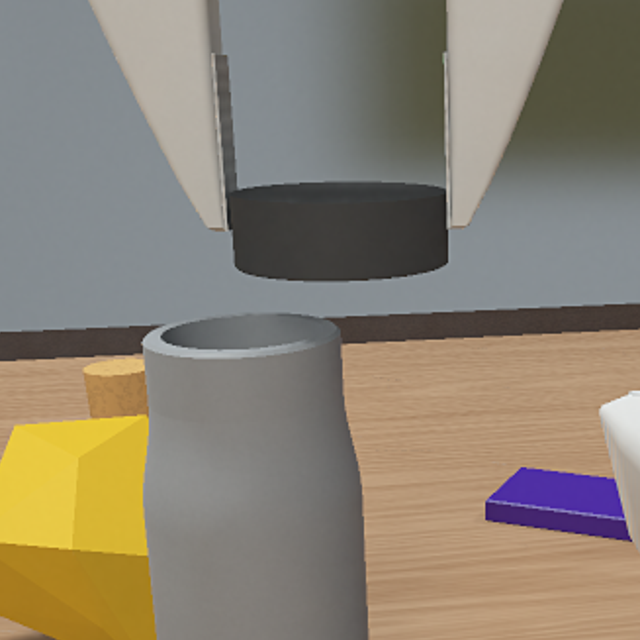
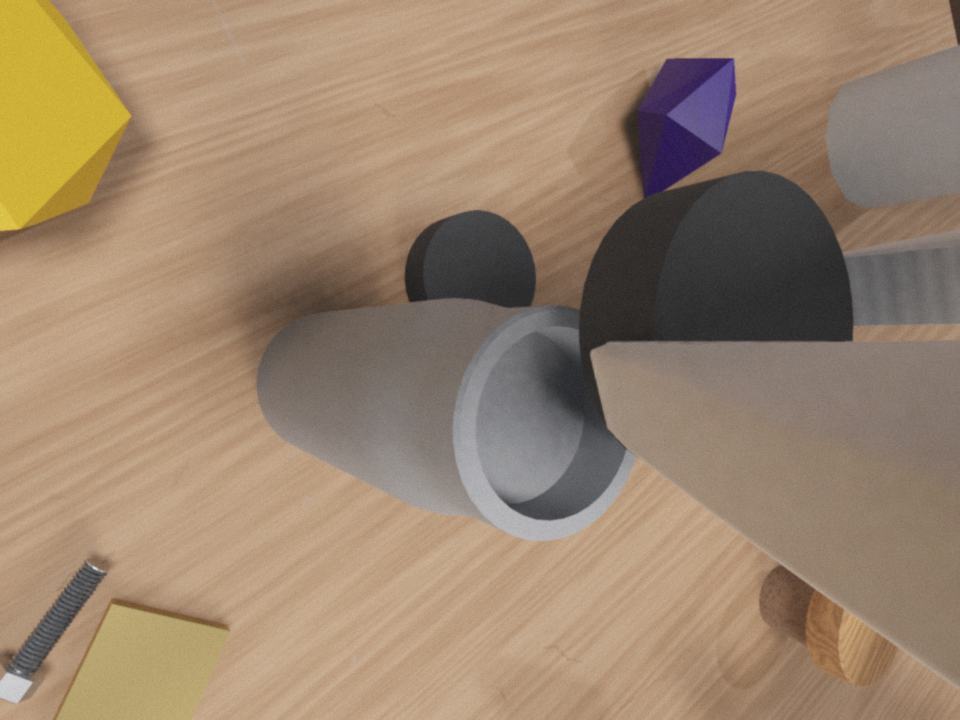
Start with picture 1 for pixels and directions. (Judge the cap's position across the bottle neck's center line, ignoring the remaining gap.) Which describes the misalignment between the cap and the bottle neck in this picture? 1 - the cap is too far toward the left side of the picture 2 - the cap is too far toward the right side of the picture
2
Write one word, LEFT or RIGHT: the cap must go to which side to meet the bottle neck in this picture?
LEFT
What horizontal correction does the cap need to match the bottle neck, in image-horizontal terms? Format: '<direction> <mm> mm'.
left 17.9 mm
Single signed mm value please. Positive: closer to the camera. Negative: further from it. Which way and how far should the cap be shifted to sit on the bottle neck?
5.5
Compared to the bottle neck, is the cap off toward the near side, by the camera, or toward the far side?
Toward the far side, 5.5 mm.
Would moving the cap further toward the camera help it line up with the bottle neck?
Yes
